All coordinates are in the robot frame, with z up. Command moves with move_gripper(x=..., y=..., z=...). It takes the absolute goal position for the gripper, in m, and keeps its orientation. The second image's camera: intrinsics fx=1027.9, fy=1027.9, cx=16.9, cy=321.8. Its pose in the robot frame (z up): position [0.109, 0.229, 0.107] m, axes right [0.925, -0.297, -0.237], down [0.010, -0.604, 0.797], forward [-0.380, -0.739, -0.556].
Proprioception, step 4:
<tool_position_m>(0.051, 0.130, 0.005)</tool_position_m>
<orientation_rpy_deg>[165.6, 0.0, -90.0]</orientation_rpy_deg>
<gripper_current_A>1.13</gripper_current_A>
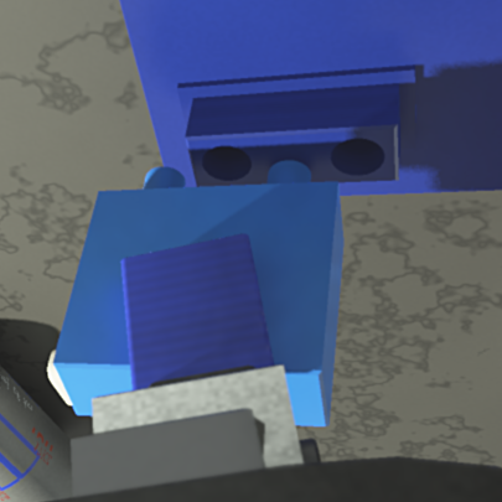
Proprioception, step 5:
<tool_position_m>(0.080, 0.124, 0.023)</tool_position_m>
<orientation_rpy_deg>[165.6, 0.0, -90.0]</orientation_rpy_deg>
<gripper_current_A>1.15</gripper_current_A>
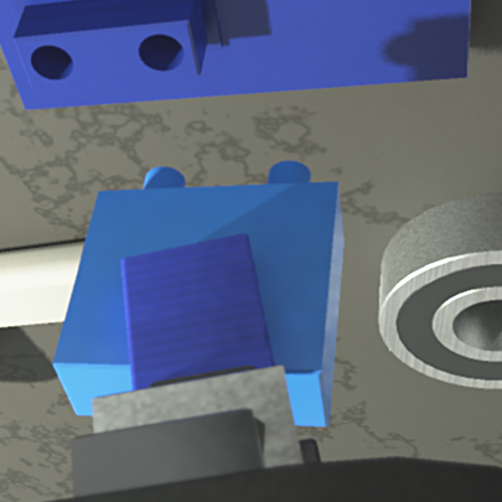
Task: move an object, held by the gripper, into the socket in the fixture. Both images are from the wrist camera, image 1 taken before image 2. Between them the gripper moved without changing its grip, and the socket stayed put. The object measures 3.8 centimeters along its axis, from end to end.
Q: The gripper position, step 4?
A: (0.051, 0.130, 0.005)
